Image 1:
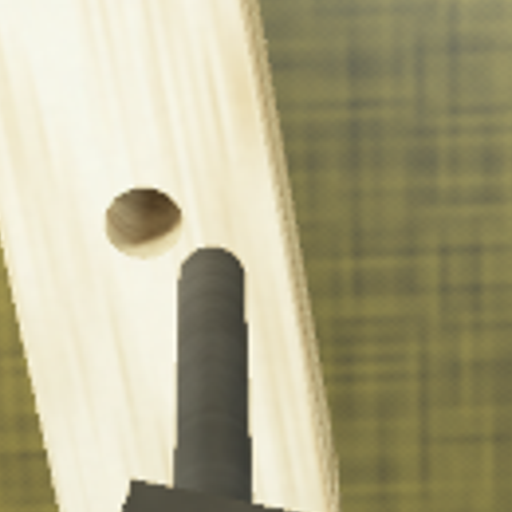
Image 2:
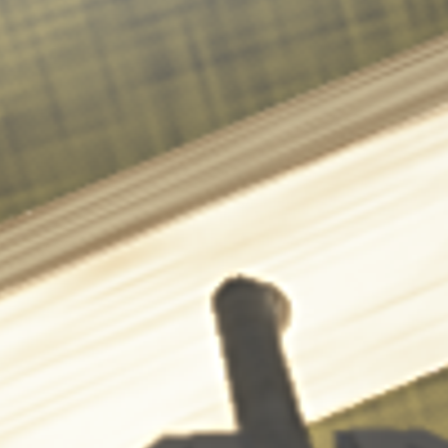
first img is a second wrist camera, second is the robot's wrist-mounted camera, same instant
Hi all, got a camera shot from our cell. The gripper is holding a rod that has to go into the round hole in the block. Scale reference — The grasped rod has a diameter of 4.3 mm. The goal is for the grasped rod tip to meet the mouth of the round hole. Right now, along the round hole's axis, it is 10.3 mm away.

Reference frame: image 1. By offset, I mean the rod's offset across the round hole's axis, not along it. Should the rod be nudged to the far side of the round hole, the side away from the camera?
Yes

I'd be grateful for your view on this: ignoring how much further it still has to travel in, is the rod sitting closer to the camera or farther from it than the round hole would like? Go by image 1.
closer

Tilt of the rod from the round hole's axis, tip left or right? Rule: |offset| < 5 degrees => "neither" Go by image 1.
neither
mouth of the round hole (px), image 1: [143, 223]
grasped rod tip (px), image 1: [211, 276]
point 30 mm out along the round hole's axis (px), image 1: [133, 458]
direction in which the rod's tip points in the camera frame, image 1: [0.00, -0.31, 0.95]
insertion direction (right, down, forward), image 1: [0.00, -0.33, 0.95]
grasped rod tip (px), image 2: [240, 303]
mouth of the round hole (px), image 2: [257, 314]
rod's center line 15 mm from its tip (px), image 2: [257, 374]
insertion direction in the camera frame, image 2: [-0.03, -0.20, 0.98]
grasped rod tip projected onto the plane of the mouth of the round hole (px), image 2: [228, 262]
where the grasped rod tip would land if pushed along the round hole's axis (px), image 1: [210, 206]
